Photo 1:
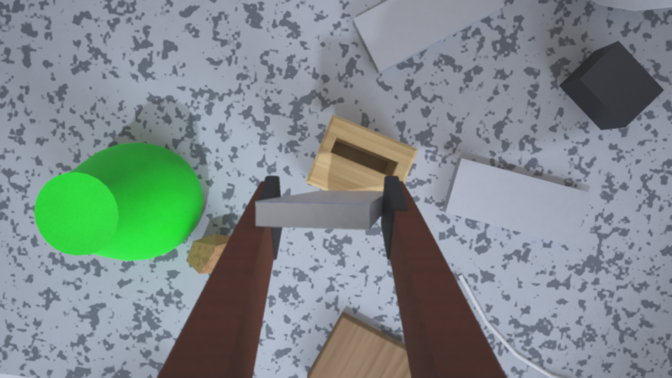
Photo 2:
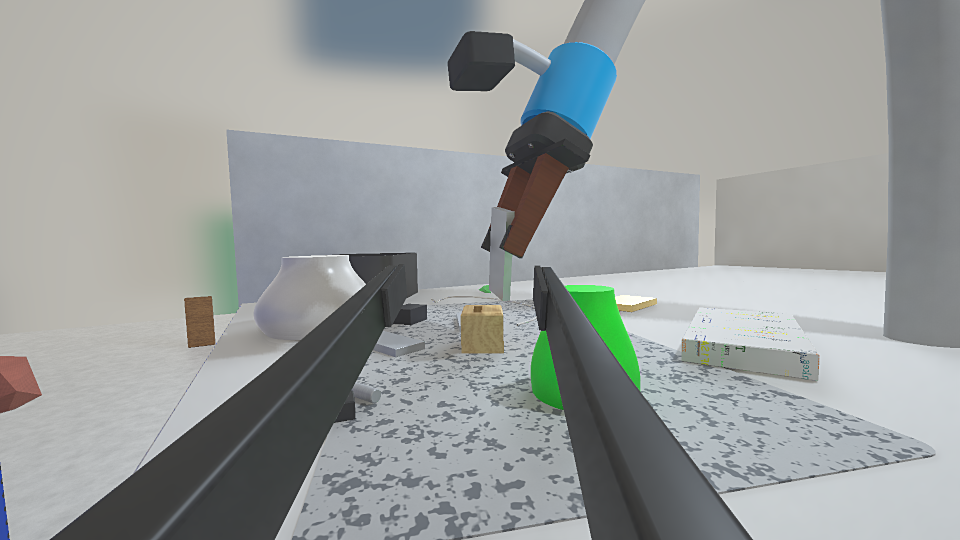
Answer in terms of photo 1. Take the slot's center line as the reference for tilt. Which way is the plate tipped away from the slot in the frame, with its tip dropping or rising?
dropping
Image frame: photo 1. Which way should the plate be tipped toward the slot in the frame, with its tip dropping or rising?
rising
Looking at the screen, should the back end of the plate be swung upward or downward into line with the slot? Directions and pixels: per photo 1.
downward
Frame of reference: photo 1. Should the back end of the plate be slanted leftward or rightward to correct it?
It should be slanted rightward.
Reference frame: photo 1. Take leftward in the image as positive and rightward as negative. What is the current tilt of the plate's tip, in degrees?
-12°
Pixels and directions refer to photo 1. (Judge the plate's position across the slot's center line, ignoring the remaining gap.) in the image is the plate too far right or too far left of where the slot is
too far left
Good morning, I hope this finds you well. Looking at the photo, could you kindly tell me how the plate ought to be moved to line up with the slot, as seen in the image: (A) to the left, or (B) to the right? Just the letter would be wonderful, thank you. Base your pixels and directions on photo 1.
B
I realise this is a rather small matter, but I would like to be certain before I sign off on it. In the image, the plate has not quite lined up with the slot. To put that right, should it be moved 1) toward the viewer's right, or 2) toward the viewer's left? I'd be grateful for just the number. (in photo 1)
1
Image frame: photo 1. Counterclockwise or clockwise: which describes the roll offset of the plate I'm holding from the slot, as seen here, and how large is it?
Counterclockwise, 22°.
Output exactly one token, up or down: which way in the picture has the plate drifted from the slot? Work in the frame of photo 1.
down
